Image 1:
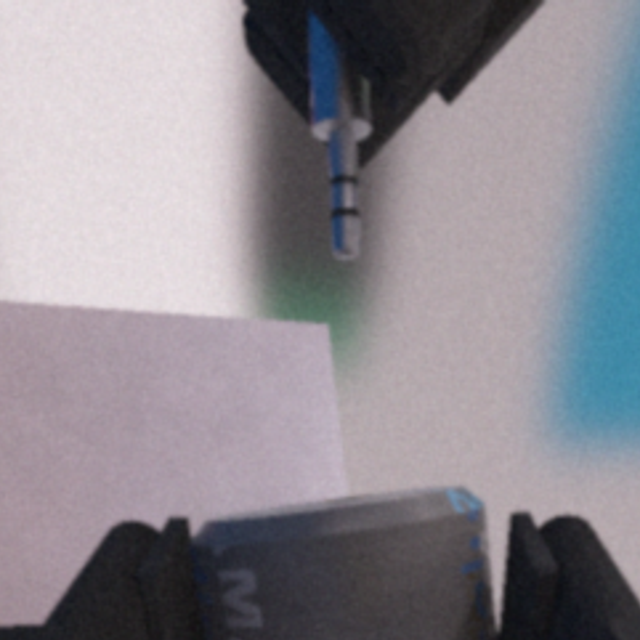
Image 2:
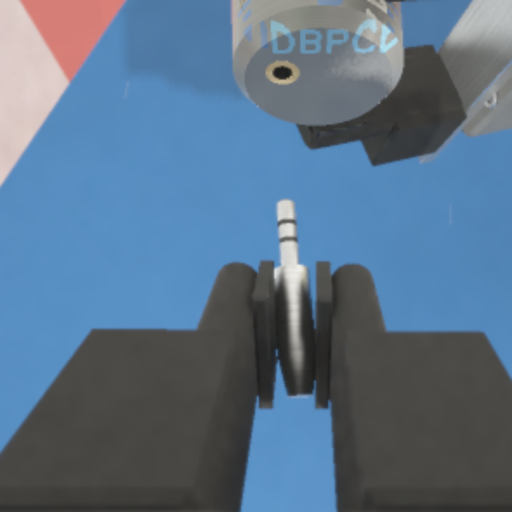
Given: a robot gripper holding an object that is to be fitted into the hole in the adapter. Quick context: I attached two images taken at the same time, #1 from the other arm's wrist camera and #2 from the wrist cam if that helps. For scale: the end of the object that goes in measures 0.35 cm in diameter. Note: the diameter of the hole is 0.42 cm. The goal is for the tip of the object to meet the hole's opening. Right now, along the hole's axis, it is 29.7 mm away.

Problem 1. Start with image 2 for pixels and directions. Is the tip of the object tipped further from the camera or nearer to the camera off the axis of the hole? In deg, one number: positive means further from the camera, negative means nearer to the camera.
4

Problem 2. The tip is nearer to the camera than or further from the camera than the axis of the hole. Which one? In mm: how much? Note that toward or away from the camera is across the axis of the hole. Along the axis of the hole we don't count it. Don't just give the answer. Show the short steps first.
Image 2: tip at (285, 202), hole at (282, 72)
Image 1: tip at (346, 257), hole at (347, 498)
Let g be the gap along the axis, d the offset away from image 2's camera, and s the offset to the right in image 2
s ≈ 0.0 mm
In image 2 it looks 21.6 mm out along the axis: 0.81 g + 0.59 d = 21.6
In image 1 it looks 3.9 mm across the axis (right is positive): -0.97 d + 0.23 s = 3.9
Solving: g = 29.6 mm, d = -4.0 mm
Final answer: nearer, 4.0 mm

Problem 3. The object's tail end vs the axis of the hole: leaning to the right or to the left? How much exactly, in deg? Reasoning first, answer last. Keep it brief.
Tip at (285, 202)
30 mm back along its center line: (297, 355)
If it were straight, that would be at (288, 357)
The difference has a component of 8.3 px to the right
At about 5.48 px/mm, that's 8.3 / 5.48 = 1.5 mm
Its tail end leans asin(1.5 / 30) = 3° that way, so its tip points to the left
Final answer: right, 3°
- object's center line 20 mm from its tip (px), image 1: (339, 73)
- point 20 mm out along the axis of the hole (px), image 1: (326, 340)
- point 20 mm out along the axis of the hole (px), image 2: (284, 164)
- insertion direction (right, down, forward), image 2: [-0.03, -0.99, 0.11]
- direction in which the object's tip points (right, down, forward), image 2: [-0.08, -0.98, 0.18]
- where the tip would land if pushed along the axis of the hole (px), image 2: (282, 59)
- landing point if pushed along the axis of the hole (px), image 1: (376, 494)

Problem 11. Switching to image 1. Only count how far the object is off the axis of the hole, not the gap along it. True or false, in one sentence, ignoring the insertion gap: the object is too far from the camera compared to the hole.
True, it is too far from the camera.

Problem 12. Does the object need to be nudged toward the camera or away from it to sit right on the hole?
Toward it
